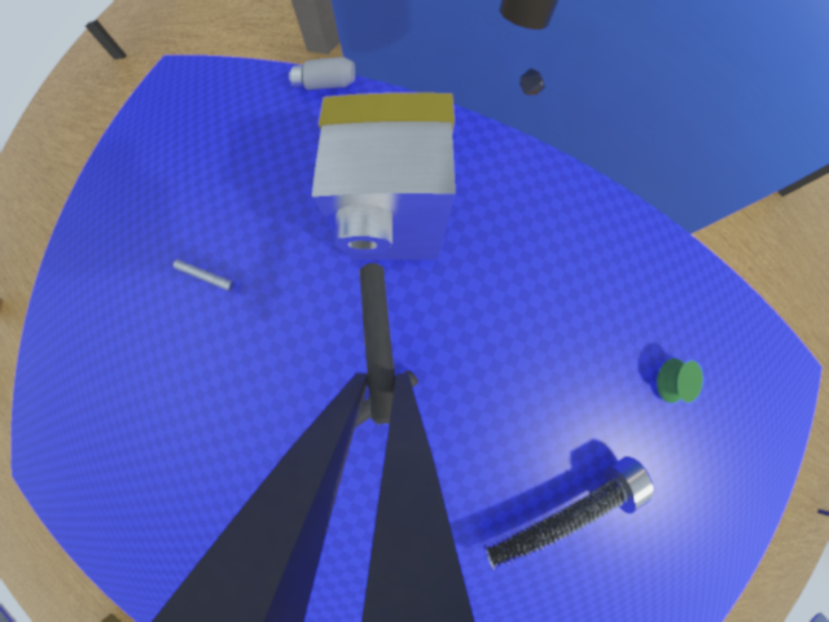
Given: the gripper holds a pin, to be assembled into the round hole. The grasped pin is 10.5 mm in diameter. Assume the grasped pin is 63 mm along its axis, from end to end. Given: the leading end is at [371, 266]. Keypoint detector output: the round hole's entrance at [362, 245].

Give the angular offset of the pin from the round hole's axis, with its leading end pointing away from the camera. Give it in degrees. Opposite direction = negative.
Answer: 13
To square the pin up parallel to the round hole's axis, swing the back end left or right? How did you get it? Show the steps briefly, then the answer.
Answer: Leading end at [371, 266]
50 mm back along its center line: [382, 388]
If it were straight, that would be at [369, 389]
The difference has a component of 11.8 px right
At about 2.61 px/mm, that's 11.8 / 2.61 = 4.5 mm
Its back end leans asin(4.5 / 50) = 5° that way, so its leading end points left
Answer: Left
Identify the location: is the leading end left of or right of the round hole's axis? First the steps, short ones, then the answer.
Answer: Leading end at [371, 266], round hole at [362, 245]
Gap along the axis ≈ 7.4 mm
Pushed straight in, it lands at [371, 249]
Its miss has a component of 9.0 px right
Scale that way ≈ 2.43 px/mm
Offset = 9.0 / 2.43 = 3.7 mm
Answer: Right
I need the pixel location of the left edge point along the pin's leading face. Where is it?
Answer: [362, 266]
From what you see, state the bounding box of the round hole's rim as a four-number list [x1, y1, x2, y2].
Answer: [348, 240, 377, 249]
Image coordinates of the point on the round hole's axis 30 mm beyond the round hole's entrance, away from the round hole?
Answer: [360, 319]
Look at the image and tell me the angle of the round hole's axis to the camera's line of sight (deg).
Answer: 71 degrees
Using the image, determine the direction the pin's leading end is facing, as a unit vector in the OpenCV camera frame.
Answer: [-0.12, -0.93, 0.34]
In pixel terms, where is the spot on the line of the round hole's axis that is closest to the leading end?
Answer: [362, 262]
